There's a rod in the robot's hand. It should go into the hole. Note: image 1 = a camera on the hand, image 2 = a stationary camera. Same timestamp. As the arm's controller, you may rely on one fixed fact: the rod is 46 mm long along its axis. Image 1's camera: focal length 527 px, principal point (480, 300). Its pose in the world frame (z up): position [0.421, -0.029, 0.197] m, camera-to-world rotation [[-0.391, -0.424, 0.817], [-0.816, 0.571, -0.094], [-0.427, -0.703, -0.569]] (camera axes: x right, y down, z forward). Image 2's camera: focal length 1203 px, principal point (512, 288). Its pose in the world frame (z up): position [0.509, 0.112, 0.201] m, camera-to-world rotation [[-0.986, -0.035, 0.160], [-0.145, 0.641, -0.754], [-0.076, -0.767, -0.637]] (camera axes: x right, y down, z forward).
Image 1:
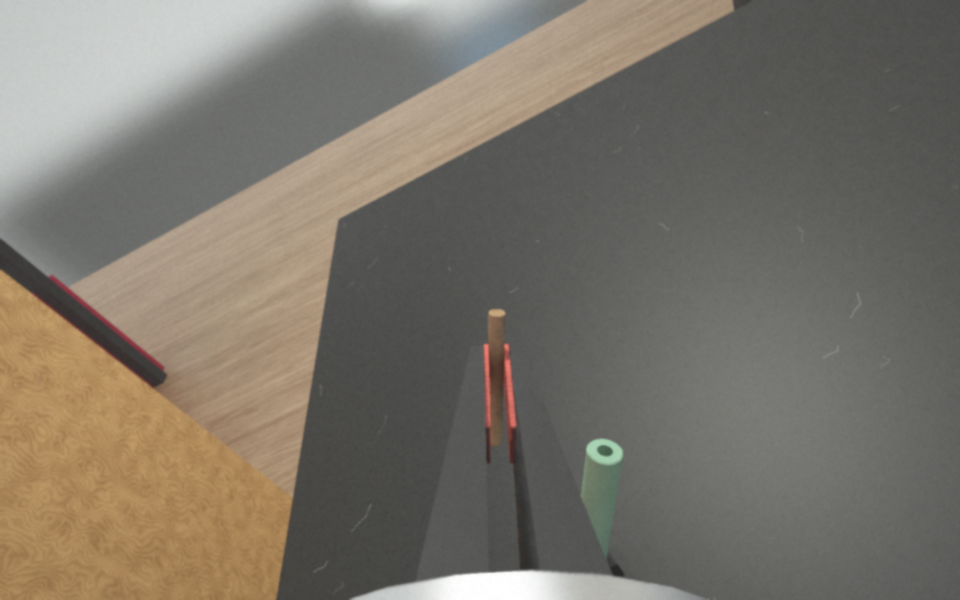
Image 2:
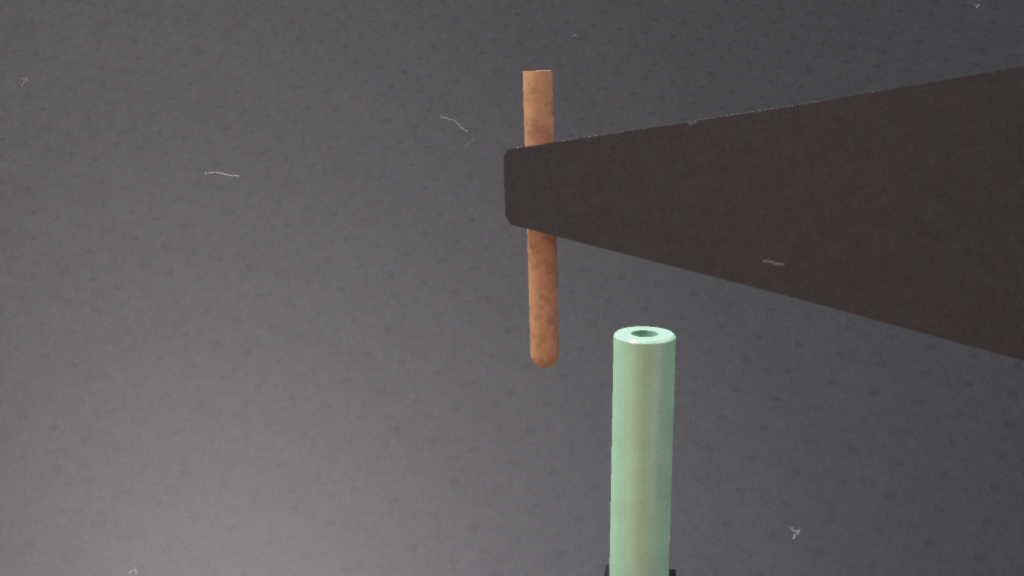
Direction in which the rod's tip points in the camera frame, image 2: [0.03, 0.98, 0.20]
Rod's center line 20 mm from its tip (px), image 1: (495, 391)
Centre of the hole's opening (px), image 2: (644, 333)
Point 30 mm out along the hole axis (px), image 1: (616, 370)
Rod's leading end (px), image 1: (494, 444)
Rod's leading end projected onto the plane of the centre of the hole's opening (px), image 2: (545, 380)
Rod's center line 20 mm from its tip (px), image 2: (542, 240)
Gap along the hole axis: 2.1 mm
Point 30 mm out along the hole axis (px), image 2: (648, 167)
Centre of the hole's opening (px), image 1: (605, 450)
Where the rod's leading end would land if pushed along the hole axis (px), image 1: (494, 449)

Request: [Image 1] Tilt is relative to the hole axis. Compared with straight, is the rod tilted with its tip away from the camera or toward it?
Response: It's tilted with its tip toward the camera.

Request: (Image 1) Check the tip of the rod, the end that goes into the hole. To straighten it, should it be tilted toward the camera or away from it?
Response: Away from it
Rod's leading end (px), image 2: (545, 367)

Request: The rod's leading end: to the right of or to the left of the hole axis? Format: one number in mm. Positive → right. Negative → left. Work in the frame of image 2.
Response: -16.5
